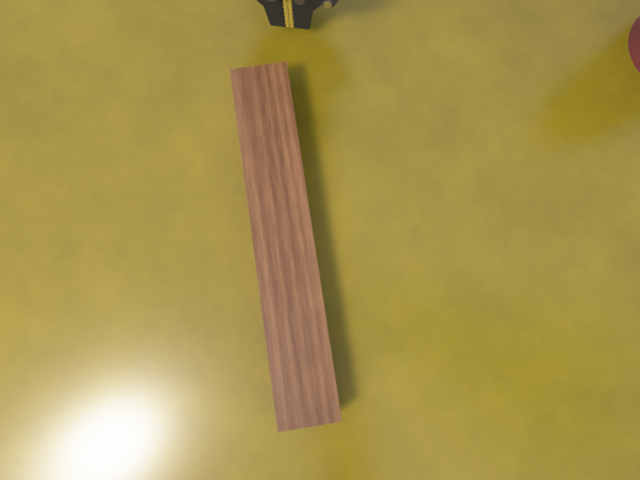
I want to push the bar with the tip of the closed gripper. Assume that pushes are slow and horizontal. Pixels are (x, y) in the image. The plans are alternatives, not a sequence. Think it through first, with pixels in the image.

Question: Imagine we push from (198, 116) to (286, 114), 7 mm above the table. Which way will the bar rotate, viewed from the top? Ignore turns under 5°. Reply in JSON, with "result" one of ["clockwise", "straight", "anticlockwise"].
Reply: Center of mass: (283, 236)
Looking along the push, its line passes 72 mm left of the center of mass.
Pushing on the left turns it clockwise.
Answer: {"result": "clockwise"}

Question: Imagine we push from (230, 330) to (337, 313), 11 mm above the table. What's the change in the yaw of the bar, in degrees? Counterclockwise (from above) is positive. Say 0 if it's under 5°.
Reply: Center of mass: (283, 236)
Looking along the push, its line passes 46 mm right of the center of mass.
Pushing on the right turns it counterclockwise.
Answer: 29

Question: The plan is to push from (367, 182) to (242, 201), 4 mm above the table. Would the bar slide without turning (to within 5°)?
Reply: Center of mass: (283, 236)
Looking along the push, its line passes 25 mm right of the center of mass.
Pushing on the right turns it counterclockwise.
Answer: No

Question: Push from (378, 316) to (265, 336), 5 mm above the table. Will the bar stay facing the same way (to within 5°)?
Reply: Center of mass: (283, 236)
Looking along the push, its line passes 52 mm left of the center of mass.
Pushing on the left turns it clockwise.
Answer: No

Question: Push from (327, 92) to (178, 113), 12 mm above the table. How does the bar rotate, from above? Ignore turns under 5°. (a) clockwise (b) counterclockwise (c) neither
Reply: Center of mass: (283, 236)
Looking along the push, its line passes 78 mm right of the center of mass.
Pushing on the right turns it counterclockwise.
Answer: b

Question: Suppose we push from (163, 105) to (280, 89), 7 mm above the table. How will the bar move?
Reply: Center of mass: (283, 236)
Looking along the push, its line passes 87 mm left of the center of mass.
Pushing on the left turns it clockwise.
Answer: It slides, and turns clockwise by about 20° (seen from above).

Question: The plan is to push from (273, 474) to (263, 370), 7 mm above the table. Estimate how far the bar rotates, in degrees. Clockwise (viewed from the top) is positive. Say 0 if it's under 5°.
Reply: Center of mass: (283, 236)
Looking along the push, its line passes 18 mm left of the center of mass.
The fingertip meets that side 88° from head-on, so it slides along it, and the force ends up near the center of mass.
Answer: 0

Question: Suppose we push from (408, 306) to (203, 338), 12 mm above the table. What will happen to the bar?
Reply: Center of mass: (283, 236)
Looking along the push, its line passes 48 mm left of the center of mass.
Pushing on the left turns it clockwise.
Answer: It slides, and turns clockwise by about 40° (seen from above).
